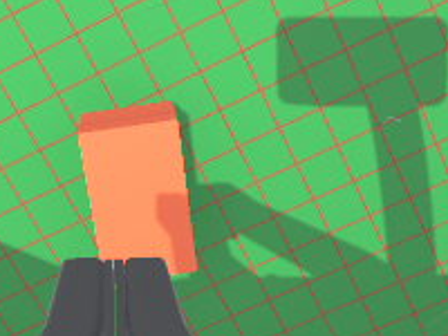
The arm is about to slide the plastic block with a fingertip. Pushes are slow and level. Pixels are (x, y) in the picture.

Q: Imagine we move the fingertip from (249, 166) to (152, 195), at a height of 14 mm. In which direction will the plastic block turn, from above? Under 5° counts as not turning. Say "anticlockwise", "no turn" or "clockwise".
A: no turn
